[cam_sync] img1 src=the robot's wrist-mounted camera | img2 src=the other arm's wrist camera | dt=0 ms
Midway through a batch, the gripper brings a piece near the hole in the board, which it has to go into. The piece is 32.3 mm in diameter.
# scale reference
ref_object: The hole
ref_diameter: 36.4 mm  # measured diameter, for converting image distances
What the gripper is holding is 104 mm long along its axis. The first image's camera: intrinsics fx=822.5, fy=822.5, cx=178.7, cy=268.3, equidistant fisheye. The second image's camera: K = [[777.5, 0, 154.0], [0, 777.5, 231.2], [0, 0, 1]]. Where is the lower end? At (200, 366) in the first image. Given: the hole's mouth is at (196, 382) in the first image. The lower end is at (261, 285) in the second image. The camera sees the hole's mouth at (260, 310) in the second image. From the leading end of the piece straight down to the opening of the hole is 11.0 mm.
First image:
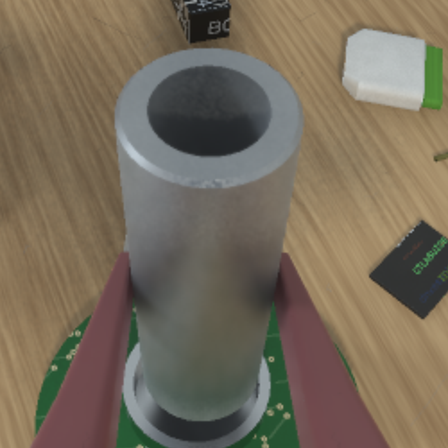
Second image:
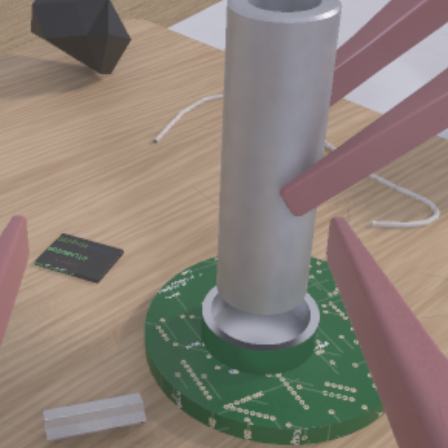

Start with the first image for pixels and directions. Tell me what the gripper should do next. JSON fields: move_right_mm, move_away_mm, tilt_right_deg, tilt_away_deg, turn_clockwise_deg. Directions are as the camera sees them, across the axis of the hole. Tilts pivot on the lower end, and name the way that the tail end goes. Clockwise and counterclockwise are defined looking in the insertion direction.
{"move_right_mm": -1.1, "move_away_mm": 0.0, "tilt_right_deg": 0, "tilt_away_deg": 0, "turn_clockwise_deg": 0}
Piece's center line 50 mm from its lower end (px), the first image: (204, 273)
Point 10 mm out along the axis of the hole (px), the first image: (196, 368)
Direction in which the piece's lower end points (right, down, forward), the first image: [0.01, 0.52, 0.85]
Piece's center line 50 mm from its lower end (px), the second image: (270, 164)
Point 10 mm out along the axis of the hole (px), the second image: (262, 289)
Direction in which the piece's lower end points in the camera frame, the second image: [0.02, 0.82, 0.57]
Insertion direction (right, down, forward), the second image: [0.01, 0.82, 0.57]
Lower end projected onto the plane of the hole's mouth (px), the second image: (259, 308)
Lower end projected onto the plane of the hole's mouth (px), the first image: (200, 382)
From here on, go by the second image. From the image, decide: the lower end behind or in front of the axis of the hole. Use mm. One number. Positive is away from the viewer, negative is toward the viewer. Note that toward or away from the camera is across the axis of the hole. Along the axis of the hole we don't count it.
1.0
